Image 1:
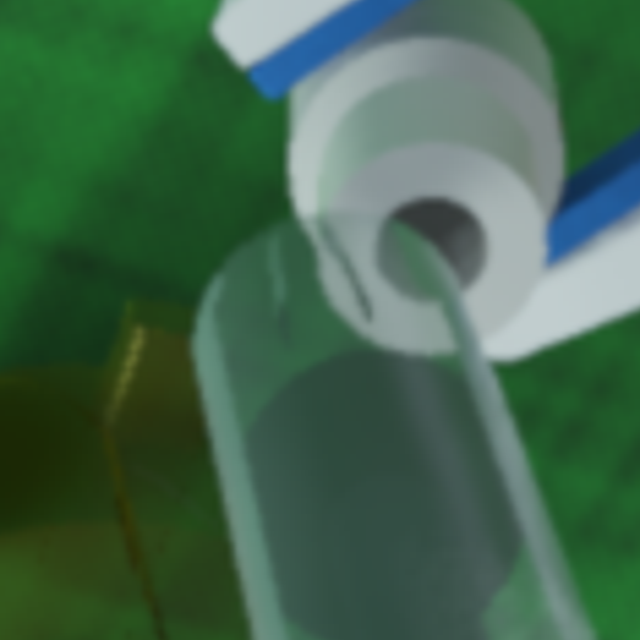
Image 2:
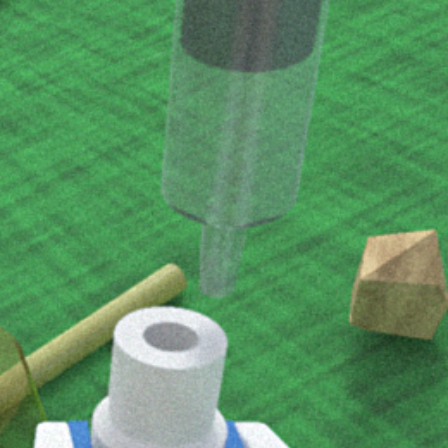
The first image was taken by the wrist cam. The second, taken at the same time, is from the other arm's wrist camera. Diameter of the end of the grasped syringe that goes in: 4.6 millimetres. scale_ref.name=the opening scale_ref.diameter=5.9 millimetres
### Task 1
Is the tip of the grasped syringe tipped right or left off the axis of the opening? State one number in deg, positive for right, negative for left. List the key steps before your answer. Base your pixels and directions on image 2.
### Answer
Tip at [216, 287]
30 mm back along its center line: [249, 18]
If it were straight, that would be at [259, 5]
The difference has a component of 8.1 px left
At about 11.3 px/mm, that's 8.1 / 11.3 = 0.7 mm
Its rear end leans asin(0.7 / 30) = 1° that way, so its tip points right
Final answer: 1

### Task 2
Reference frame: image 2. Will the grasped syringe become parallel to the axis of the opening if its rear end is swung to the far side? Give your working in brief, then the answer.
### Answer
If it were straight, the grasped syringe would be seen about 60° from end-on
It's seen about 53° from end-on
Its rear end leans 60 - 53 = 7° to the near side, so its tip points to the far side
Final answer: Yes

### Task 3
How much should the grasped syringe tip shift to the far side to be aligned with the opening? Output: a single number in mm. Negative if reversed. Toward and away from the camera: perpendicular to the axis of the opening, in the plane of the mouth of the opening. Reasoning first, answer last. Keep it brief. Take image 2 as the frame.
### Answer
Image 2: tip at [216, 287], opening at [170, 336]
Image 1: tip at [305, 251], opening at [431, 250]
Let g be the gap along the axis, d the offset away from image 2's camera, and s the offset to the right in image 2
s ≈ 4.0 mm
In image 2 it looks 5.7 mm out along the axis: 0.84 g + 0.54 d - 0.01 s = 5.7
In image 1 it looks -6.4 mm across the axis (right is positive): -0.93 d - 0.36 s = -6.4
Solving: g = 3.4 mm, d = 5.3 mm
Final answer: -5.3
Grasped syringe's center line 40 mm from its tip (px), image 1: [406, 591]
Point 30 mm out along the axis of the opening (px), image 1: [446, 504]
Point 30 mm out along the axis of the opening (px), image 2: [206, 58]
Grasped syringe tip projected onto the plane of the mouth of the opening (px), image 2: [212, 315]
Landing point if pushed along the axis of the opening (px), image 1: [305, 225]

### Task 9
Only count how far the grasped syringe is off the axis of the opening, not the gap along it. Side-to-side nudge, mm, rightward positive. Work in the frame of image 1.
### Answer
6.4 mm

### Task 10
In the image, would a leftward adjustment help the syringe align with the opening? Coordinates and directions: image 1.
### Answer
No
